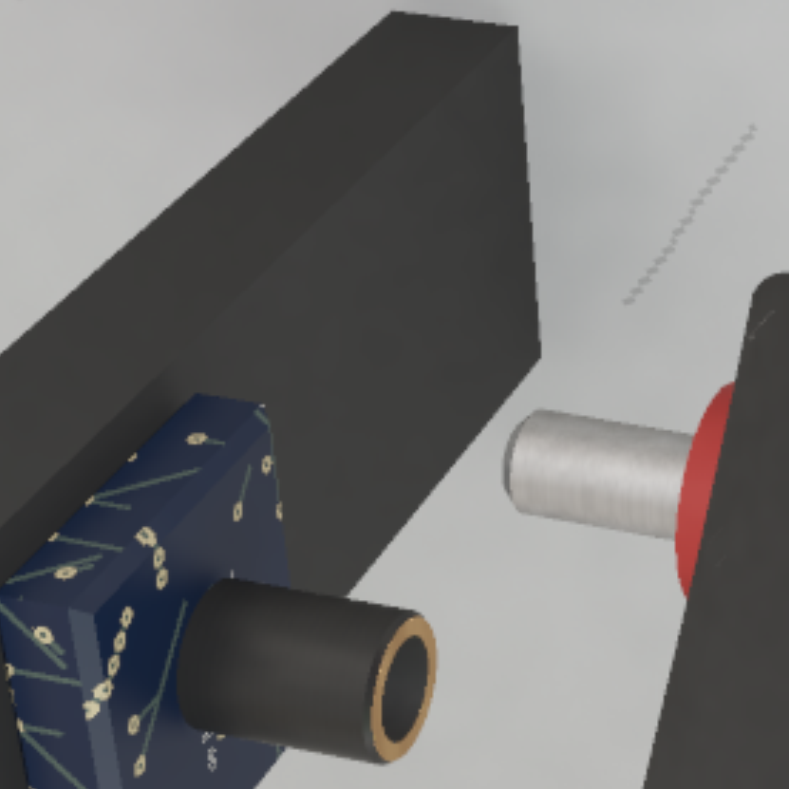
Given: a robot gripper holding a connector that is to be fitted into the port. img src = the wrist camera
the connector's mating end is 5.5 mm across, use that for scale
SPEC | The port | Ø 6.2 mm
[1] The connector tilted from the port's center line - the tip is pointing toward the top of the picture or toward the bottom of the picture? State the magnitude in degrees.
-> 1 degree up

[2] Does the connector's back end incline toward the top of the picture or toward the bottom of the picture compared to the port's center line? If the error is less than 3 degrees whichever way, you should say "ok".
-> ok

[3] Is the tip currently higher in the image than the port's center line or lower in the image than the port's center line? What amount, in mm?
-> 13.3 mm higher

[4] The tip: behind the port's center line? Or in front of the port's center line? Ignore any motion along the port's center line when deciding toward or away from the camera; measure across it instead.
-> In front

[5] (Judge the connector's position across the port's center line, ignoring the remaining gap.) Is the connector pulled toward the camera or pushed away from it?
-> pulled

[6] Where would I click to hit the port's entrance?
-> [404, 688]

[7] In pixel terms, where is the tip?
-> [517, 458]

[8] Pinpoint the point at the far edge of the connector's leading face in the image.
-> [531, 462]

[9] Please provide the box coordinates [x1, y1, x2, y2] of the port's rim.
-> [380, 635, 428, 742]

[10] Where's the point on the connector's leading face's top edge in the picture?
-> [525, 422]

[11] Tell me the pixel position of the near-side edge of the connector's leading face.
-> [504, 454]

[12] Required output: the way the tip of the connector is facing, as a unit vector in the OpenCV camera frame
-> [-0.96, -0.15, 0.24]

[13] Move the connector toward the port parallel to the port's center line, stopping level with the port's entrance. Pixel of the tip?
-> [330, 428]

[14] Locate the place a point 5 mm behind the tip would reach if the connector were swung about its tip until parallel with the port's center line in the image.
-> [607, 473]

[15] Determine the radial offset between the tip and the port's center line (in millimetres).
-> 21.1
